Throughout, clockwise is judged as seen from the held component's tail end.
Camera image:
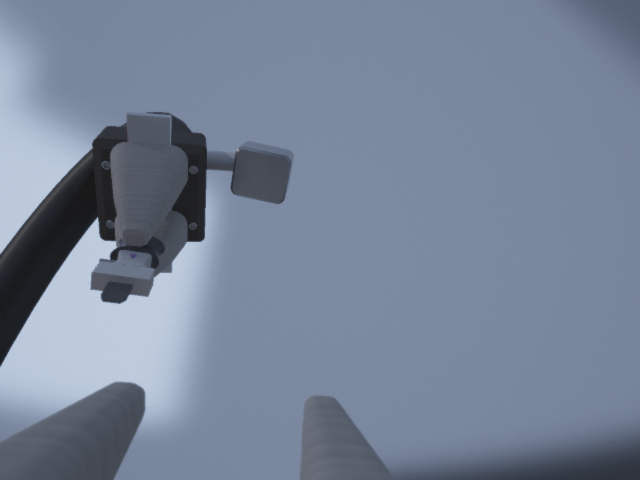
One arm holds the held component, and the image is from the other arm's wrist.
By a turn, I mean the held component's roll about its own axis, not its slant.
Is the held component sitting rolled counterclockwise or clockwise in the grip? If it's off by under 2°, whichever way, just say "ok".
Counterclockwise

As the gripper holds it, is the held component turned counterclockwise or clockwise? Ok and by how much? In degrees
Counterclockwise, 7°
